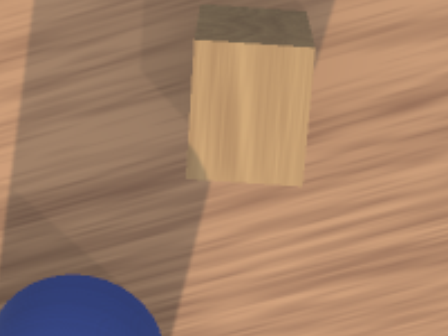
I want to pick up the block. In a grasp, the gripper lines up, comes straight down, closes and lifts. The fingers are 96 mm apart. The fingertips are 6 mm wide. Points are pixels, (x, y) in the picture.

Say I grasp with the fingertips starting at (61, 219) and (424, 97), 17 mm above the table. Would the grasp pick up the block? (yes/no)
no
